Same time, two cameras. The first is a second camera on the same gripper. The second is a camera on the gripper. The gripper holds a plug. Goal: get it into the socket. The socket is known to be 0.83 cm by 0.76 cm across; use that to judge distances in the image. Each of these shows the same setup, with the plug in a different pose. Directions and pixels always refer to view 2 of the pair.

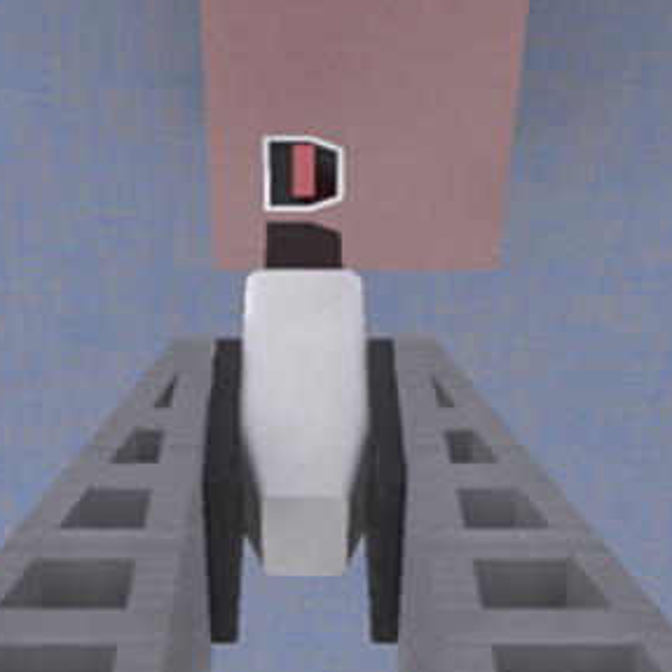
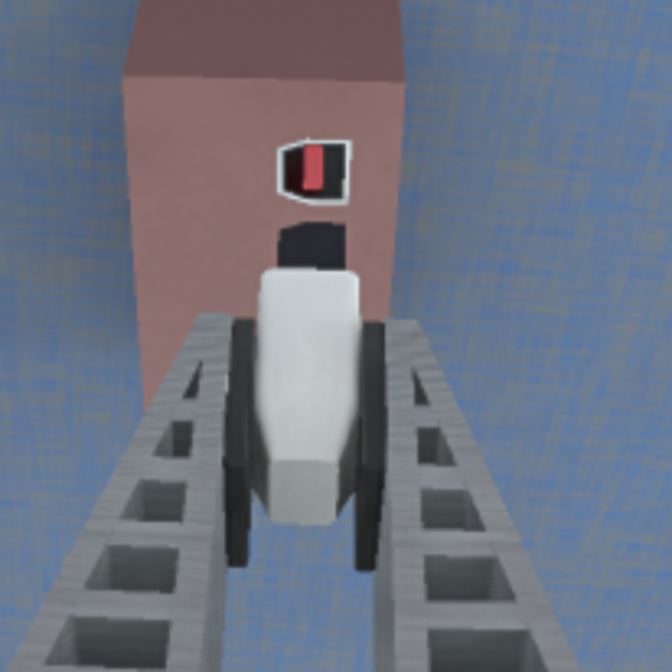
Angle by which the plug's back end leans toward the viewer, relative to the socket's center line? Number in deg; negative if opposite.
0
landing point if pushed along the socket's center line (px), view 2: [313, 171]
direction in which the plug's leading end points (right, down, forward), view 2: [0.04, -0.65, 0.76]
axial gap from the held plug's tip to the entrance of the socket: 15.3 mm

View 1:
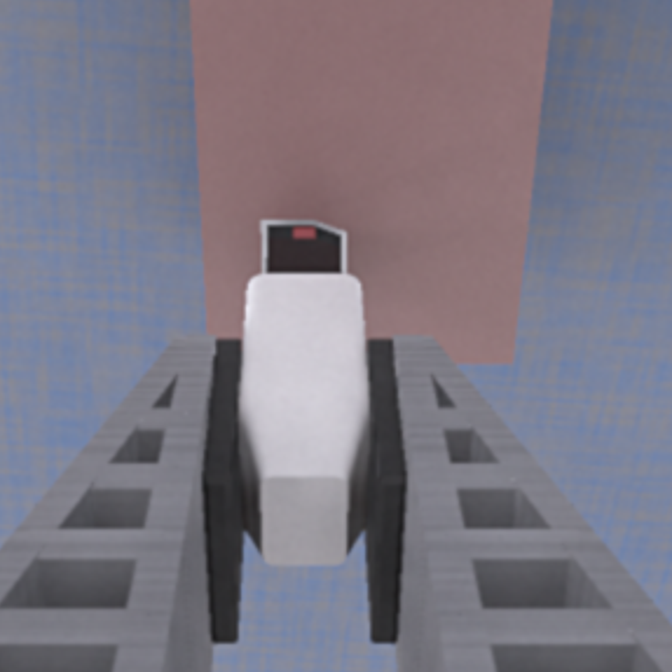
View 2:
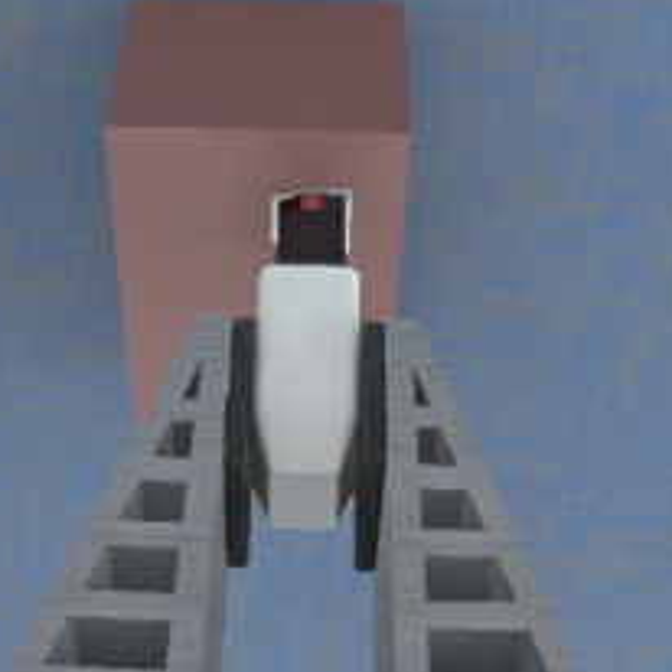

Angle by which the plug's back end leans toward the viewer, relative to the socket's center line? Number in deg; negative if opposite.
0
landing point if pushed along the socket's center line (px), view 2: [311, 220]
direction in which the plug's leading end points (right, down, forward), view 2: [0.04, -0.72, 0.70]
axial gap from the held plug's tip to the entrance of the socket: 2.2 mm

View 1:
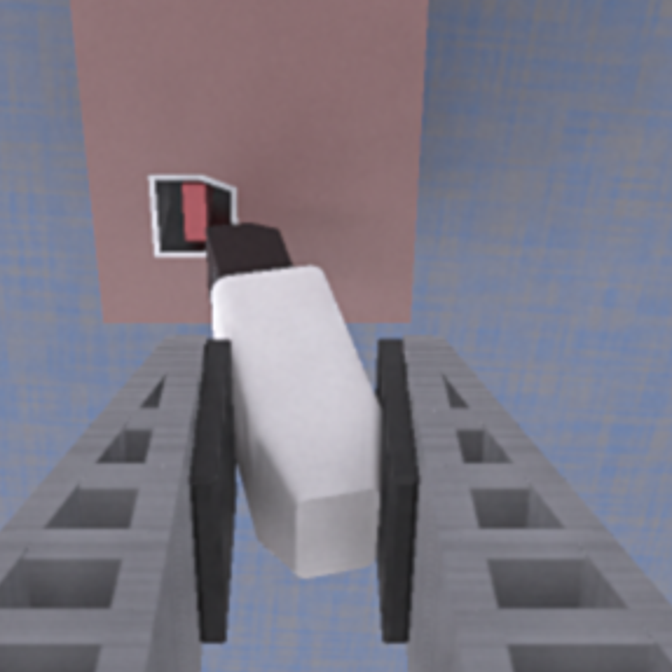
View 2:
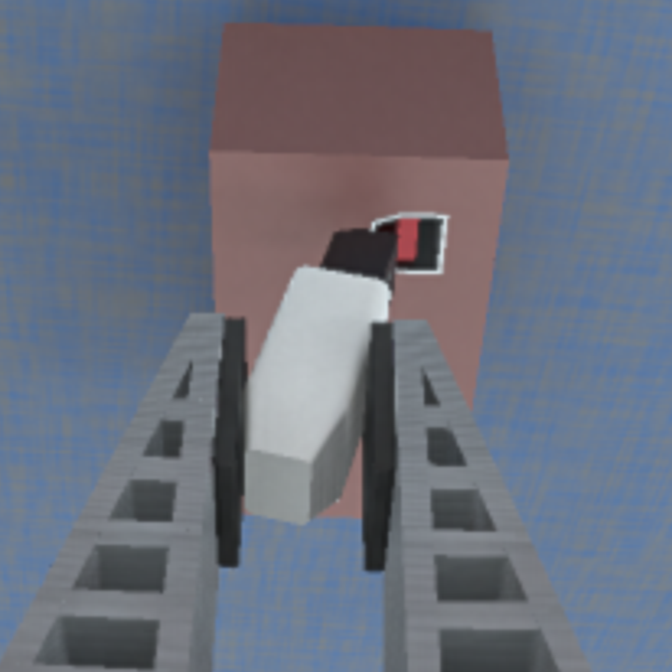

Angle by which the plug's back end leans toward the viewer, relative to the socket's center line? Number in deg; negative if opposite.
7
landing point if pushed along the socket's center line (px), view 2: [364, 229]
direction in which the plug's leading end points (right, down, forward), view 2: [0.27, -0.61, 0.74]
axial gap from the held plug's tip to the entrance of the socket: 4.4 mm

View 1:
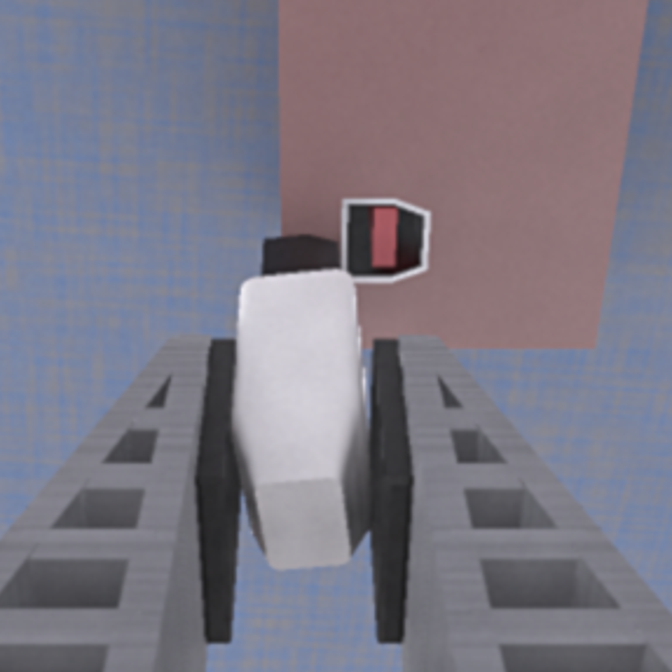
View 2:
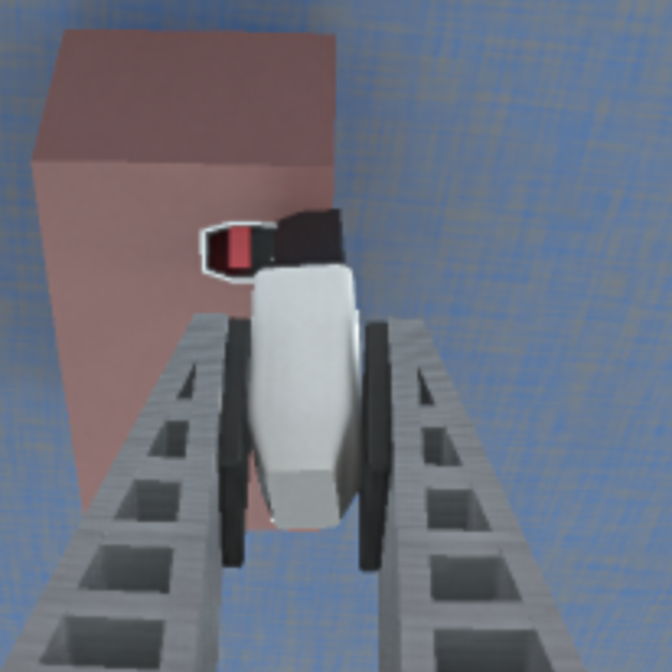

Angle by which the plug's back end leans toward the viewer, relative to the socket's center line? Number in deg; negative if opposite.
1
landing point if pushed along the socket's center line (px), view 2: [310, 235]
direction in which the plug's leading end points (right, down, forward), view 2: [0.04, -0.70, 0.71]
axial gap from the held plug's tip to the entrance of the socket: 0.2 mm
